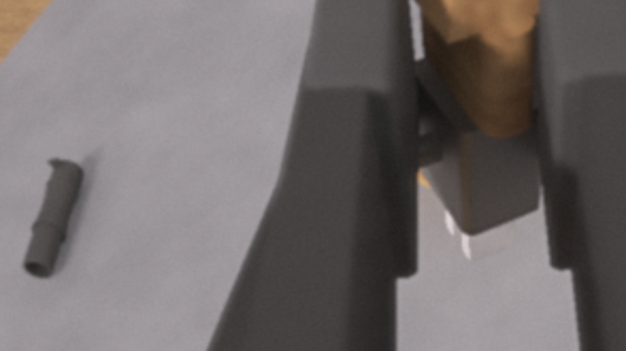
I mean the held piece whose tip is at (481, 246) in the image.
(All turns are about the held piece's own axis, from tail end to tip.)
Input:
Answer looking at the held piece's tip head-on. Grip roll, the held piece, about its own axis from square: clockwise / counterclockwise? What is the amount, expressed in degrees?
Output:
Clockwise, 25.4 degrees

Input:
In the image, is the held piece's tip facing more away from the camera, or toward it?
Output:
Away
